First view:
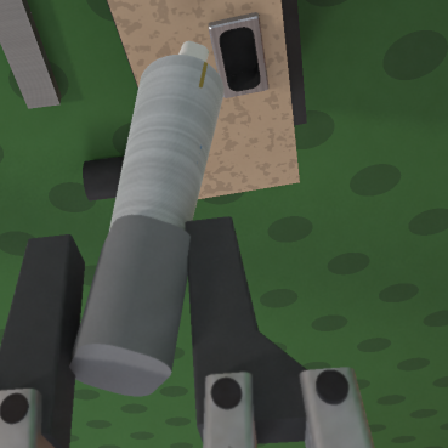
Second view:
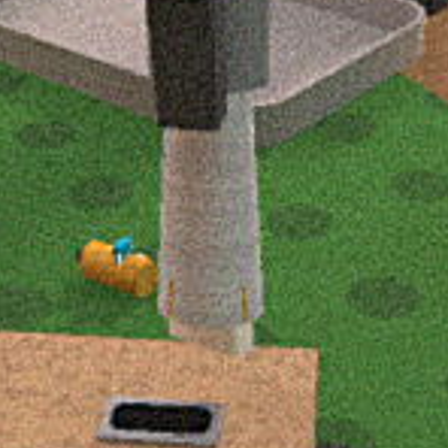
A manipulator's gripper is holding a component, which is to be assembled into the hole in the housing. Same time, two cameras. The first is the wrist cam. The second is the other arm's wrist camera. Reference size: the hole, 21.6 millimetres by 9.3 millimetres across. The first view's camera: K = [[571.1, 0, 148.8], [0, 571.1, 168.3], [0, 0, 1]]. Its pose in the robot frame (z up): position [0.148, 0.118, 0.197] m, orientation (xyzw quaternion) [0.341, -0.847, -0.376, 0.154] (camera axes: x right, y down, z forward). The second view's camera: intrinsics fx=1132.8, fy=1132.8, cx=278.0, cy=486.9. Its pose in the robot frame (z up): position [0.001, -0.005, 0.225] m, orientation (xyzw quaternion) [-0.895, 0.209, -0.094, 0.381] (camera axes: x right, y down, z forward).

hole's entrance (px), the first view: (240, 60)
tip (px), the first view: (185, 69)
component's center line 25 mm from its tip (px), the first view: (169, 140)
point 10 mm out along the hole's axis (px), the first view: (244, 84)
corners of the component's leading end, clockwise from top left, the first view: (185, 39), (209, 47), (186, 96), (164, 89)
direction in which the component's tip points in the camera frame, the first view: [0.19, -0.76, 0.62]
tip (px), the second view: (210, 341)
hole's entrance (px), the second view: (161, 418)
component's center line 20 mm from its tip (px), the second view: (209, 252)
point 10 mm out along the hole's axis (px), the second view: (158, 381)
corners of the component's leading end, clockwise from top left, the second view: (168, 335), (187, 326), (253, 347), (235, 358)
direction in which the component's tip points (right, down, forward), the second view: [-0.02, 0.85, 0.53]
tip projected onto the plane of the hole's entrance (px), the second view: (212, 380)
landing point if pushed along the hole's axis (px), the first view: (184, 45)
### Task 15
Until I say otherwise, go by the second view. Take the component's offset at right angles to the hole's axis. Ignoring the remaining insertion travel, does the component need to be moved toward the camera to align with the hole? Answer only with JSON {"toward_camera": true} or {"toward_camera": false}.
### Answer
{"toward_camera": true}
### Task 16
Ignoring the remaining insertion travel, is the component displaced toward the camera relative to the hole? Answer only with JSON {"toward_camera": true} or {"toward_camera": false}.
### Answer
{"toward_camera": false}
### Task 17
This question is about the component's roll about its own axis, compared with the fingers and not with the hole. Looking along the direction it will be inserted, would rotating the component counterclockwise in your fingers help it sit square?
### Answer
Yes
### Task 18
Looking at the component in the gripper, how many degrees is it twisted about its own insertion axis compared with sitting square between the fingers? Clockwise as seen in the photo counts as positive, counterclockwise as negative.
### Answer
26.2°
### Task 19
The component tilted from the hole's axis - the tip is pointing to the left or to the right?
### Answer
left
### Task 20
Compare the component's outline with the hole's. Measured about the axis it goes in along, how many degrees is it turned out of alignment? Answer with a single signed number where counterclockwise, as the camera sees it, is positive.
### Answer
-30.8 degrees
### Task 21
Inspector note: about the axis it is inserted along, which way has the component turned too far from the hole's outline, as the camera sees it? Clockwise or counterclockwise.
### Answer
clockwise
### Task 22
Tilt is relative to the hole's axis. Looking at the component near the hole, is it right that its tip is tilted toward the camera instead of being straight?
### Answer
Yes
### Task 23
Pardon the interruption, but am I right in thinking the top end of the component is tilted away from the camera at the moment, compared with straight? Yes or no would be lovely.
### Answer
Yes
